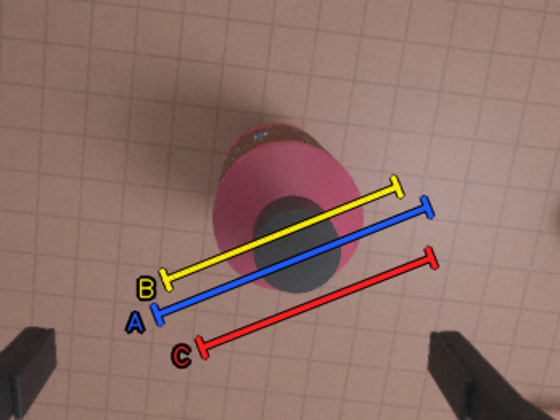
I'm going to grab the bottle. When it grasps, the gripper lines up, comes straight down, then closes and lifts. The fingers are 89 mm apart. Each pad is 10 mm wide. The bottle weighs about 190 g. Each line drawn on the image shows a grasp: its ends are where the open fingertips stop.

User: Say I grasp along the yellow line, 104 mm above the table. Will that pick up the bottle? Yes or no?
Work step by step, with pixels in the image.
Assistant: Open fingertips: (165, 280) and (397, 186)
Way in: clear.
The fingers overlap it by 21 mm from their tips.
Width at the pads: 28 mm
Once gripped, the pads press on it about 20° from head-on.
Weight: about 190 g
Center of mass: (282, 198), 1 mm horizontally from the middle of where it's gripped
The pads can hold that.
Answer: Yes
